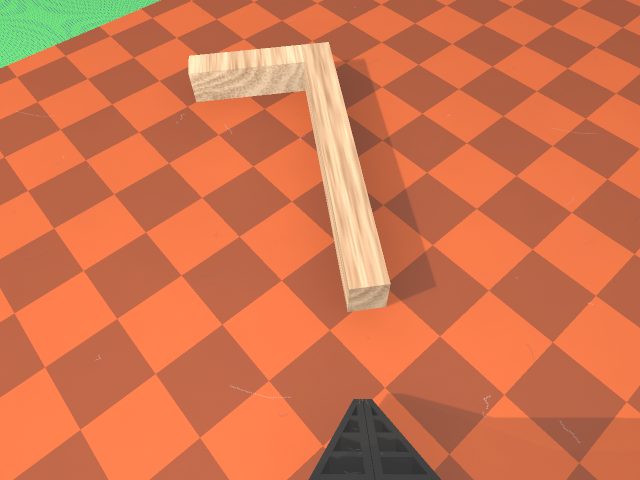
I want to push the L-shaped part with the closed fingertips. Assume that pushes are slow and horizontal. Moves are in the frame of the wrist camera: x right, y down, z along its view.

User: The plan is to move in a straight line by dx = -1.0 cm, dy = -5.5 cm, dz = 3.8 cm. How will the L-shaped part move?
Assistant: It slides along with almost no turn.
